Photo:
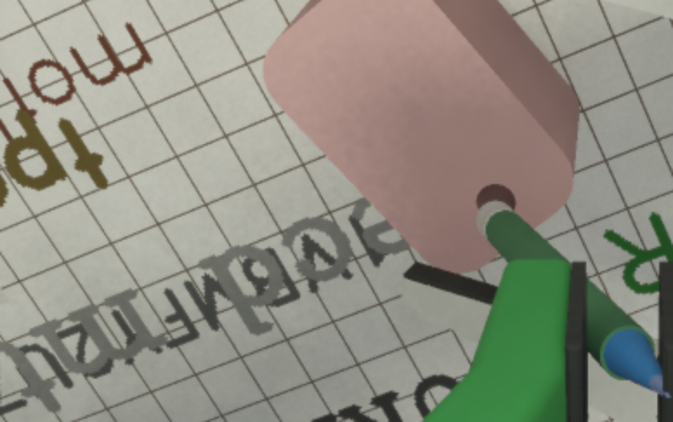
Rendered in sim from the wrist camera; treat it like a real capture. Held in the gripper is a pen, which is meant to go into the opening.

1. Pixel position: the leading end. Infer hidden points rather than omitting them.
[494, 218]
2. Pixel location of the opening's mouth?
[496, 202]
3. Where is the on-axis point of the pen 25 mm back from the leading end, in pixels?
[522, 247]
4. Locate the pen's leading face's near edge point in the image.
[496, 205]
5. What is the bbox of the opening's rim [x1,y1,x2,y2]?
[476, 184, 515, 220]
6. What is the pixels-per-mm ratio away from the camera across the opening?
4.8
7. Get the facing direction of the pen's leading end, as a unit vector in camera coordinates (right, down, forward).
[-0.27, -0.24, 0.93]
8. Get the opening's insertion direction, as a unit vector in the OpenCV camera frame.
[0.01, -0.45, 0.89]
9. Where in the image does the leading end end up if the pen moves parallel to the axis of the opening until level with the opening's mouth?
[498, 198]
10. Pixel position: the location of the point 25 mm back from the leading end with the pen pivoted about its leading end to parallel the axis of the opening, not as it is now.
[481, 277]
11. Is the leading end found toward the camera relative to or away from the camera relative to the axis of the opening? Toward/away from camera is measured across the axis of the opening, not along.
Toward
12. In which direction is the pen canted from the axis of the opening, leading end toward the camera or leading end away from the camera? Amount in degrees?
Away, 16°
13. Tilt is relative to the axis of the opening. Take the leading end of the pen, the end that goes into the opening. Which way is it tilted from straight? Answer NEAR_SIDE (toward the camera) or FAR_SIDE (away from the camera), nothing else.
FAR_SIDE
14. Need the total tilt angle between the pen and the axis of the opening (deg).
20°
